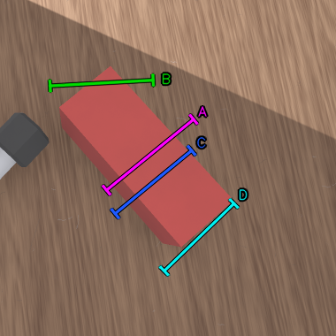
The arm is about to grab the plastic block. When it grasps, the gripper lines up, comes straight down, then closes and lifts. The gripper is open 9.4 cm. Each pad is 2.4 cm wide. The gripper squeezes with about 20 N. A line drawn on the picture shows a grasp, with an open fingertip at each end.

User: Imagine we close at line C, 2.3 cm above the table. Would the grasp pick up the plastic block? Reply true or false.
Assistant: true
